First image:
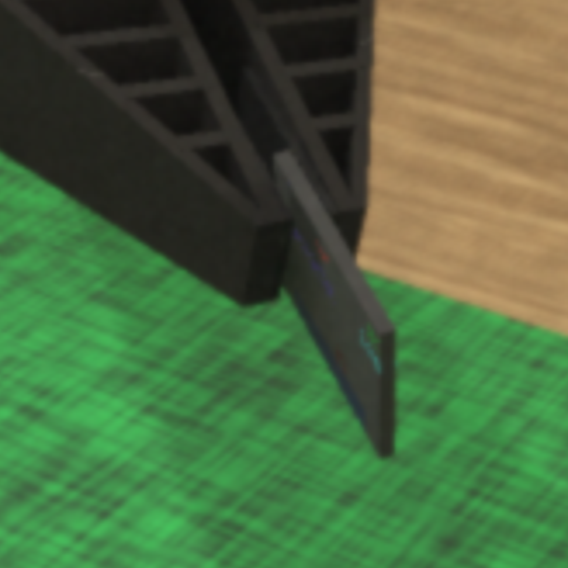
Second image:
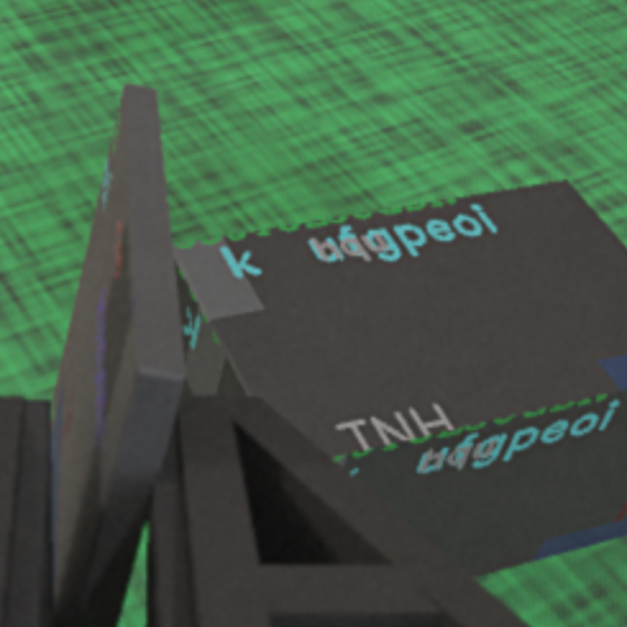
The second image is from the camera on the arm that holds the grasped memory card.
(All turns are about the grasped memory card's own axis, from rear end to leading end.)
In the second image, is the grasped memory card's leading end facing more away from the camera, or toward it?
away
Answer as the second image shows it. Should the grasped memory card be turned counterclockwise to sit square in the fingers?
yes
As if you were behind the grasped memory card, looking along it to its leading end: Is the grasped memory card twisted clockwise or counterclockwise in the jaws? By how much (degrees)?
clockwise, 12°
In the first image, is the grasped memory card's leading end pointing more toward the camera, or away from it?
toward
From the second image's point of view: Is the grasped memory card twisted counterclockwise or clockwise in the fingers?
clockwise
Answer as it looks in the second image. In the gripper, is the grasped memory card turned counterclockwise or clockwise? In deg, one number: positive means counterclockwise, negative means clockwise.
-12
